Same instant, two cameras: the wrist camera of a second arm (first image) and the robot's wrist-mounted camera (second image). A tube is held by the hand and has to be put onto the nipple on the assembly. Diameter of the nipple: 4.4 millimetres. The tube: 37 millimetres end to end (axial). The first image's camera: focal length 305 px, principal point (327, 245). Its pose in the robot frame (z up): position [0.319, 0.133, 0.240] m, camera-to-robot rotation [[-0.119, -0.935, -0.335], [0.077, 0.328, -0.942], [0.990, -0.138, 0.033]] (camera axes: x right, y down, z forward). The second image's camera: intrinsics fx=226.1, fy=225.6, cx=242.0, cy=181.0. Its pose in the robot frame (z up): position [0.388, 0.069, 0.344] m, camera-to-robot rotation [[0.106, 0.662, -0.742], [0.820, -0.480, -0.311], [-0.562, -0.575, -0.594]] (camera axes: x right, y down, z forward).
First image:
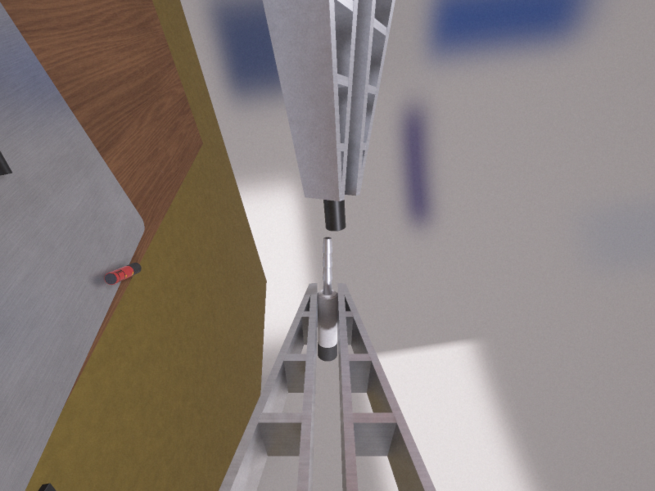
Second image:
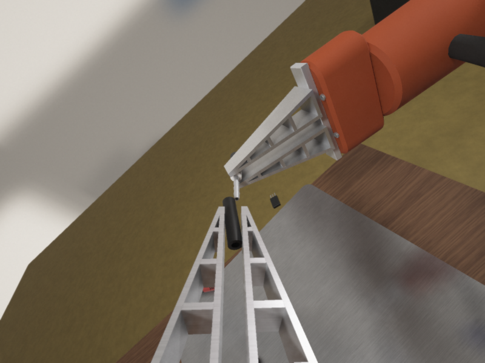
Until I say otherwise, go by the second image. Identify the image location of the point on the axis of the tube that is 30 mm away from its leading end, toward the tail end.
(234, 235)
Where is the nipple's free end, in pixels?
(236, 198)
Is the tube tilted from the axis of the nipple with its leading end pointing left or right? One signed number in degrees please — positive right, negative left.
-6
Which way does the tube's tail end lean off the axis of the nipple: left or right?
Right
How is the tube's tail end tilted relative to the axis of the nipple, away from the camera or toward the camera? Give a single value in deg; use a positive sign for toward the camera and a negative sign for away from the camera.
-1
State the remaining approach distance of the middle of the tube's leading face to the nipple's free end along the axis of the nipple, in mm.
3 mm
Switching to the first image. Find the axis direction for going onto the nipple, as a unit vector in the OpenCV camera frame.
[0.00, 0.94, 0.33]
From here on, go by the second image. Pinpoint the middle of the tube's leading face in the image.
(228, 201)
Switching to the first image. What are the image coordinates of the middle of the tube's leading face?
(335, 227)
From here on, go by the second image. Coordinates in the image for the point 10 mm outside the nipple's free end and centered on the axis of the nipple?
(237, 208)
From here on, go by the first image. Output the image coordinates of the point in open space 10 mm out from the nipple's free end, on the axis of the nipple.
(327, 215)
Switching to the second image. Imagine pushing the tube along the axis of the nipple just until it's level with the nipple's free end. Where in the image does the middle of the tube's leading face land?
(228, 198)
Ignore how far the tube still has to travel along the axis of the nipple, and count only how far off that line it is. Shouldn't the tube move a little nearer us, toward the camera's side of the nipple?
No
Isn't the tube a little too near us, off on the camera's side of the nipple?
Yes
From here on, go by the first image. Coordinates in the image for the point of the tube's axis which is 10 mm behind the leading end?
(334, 205)
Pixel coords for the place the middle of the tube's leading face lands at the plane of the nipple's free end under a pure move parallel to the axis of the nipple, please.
(335, 235)
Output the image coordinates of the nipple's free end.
(327, 238)
